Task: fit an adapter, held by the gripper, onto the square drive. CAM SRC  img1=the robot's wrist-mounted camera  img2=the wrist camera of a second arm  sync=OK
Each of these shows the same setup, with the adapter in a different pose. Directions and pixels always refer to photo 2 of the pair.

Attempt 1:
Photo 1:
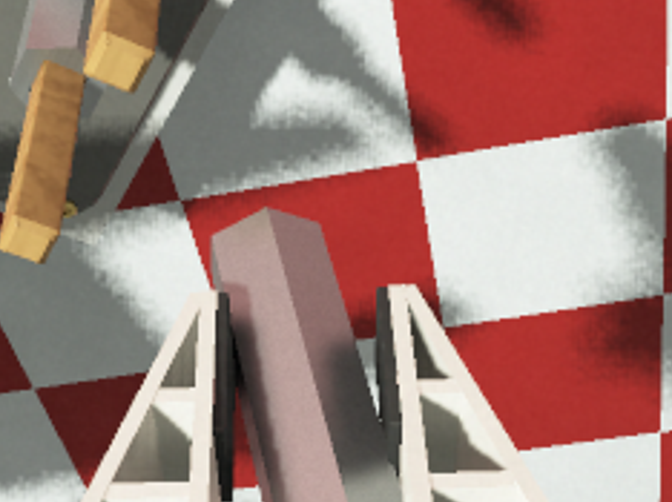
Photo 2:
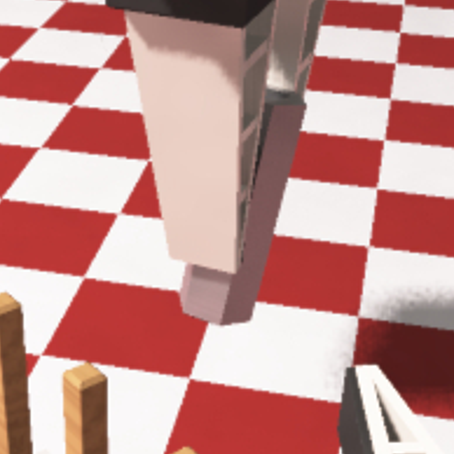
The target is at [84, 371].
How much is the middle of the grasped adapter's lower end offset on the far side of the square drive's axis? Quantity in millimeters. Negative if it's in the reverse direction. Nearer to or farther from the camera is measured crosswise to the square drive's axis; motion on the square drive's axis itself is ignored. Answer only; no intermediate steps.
+6.9

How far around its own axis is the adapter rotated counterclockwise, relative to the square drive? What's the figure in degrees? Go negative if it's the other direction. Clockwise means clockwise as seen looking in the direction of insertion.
+26

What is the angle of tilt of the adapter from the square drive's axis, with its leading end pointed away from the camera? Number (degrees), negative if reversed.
-8
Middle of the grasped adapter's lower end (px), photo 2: [214, 309]
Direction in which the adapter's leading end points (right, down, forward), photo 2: [-0.18, 0.84, 0.51]

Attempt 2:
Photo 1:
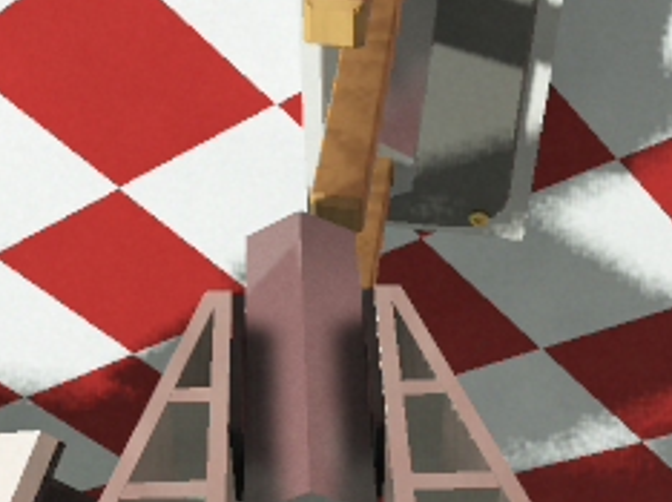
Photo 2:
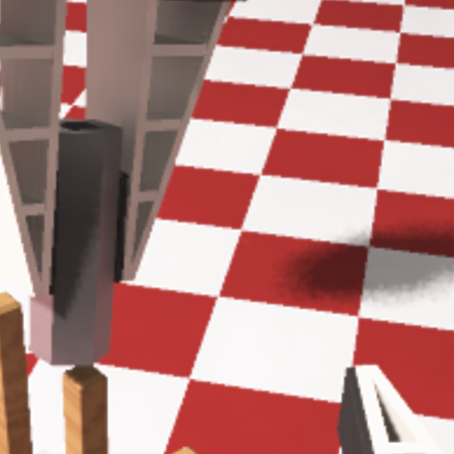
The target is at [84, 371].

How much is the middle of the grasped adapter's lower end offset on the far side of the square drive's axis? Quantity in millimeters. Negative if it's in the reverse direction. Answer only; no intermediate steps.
-2.0

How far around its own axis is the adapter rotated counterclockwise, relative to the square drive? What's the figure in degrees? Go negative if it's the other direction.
0

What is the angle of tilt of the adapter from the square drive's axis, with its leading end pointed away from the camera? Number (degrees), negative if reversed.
-14
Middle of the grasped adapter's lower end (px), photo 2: [69, 352]
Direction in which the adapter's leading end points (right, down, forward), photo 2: [-0.07, 0.90, 0.42]

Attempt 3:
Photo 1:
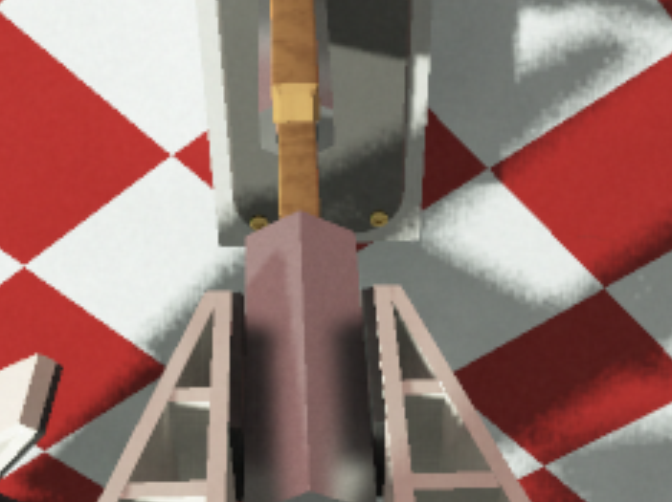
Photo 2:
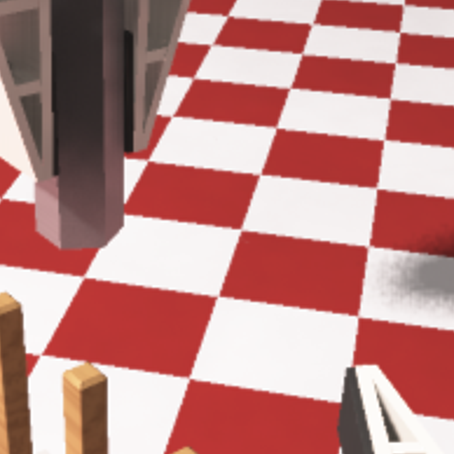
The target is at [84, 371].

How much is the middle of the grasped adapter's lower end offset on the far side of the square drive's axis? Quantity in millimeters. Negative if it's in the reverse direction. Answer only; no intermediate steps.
0.0

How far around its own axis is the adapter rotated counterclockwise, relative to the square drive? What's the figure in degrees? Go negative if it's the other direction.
0

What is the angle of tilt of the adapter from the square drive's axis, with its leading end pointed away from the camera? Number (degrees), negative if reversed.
0
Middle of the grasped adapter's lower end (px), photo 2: [80, 230]
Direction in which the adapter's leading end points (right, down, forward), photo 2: [-0.01, 0.78, 0.63]

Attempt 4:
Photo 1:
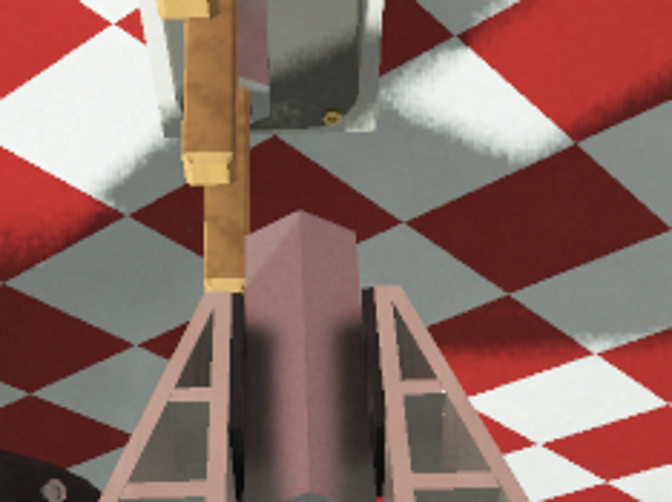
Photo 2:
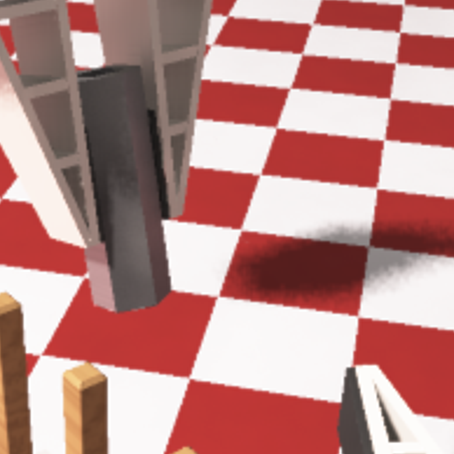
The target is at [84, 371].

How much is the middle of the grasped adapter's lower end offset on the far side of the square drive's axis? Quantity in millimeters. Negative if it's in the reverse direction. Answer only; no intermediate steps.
+6.1

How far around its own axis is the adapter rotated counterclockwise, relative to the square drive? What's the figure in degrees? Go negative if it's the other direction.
0

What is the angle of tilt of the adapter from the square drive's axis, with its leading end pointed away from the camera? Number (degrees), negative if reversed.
-13
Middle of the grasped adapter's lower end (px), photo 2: [133, 298]
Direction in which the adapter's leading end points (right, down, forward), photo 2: [0.14, 0.89, 0.43]
